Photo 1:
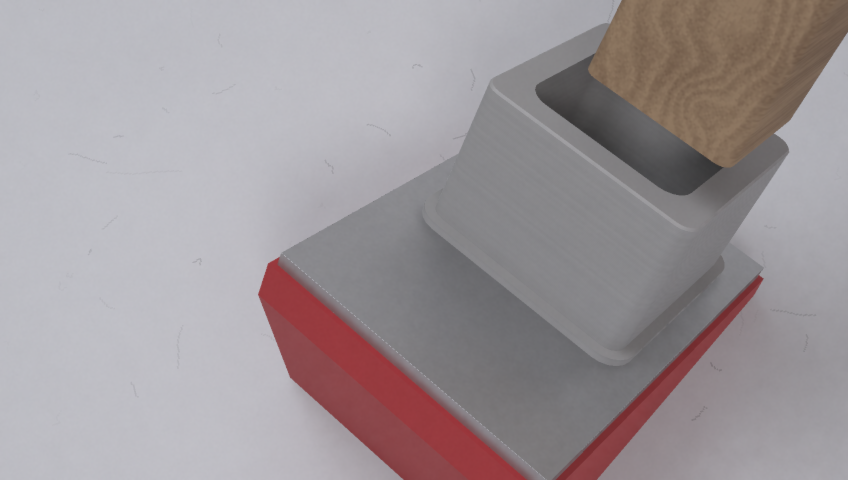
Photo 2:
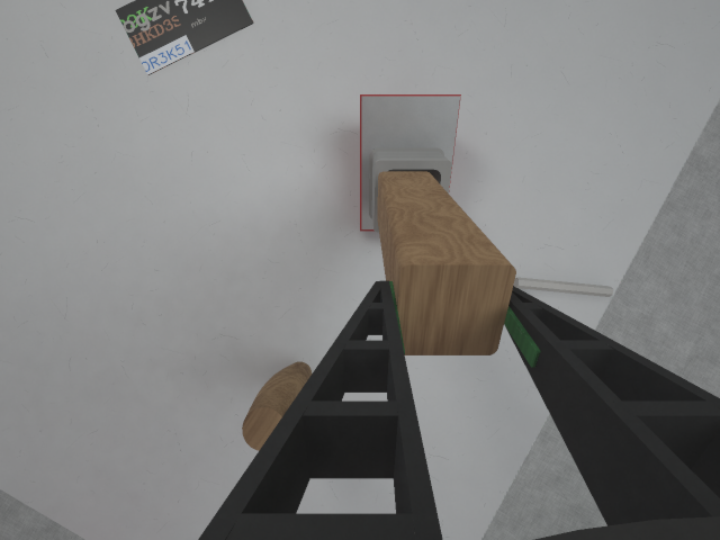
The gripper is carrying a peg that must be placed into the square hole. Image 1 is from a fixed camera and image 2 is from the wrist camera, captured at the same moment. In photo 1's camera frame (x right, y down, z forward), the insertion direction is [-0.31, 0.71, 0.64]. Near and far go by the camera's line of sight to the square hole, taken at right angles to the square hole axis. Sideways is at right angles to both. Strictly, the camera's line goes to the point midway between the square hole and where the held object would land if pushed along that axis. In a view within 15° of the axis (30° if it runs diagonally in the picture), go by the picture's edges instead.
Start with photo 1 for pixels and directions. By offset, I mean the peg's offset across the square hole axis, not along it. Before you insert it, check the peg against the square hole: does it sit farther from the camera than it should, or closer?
Closer

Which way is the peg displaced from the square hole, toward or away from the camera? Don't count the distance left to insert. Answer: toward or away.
toward

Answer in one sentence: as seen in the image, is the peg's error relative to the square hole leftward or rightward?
Its error is rightward.

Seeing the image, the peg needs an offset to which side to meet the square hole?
The left

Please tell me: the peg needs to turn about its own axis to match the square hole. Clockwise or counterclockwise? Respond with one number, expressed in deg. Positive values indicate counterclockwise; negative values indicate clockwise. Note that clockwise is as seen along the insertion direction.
0.0

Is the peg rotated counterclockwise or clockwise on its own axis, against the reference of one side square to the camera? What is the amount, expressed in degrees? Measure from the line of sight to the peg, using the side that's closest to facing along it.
13.4 degrees clockwise

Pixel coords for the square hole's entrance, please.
(646,115)

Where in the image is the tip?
(692,93)

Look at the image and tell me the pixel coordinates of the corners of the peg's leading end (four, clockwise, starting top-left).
(582,69), (662,26), (795,116), (726,171)

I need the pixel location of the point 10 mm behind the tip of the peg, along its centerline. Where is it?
(721,42)

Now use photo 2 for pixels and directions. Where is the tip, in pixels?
(403,198)

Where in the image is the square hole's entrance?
(411,198)

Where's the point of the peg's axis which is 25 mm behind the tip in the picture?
(409,212)

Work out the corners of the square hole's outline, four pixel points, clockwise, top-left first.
(384,169), (442,169), (436,224), (382,224)

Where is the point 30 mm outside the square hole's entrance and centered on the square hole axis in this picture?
(419,214)

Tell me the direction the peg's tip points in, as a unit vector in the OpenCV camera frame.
[0.00, -0.46, 0.89]

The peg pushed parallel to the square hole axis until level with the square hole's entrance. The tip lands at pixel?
(401,193)

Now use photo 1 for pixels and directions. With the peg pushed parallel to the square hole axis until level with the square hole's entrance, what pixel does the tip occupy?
(665,139)
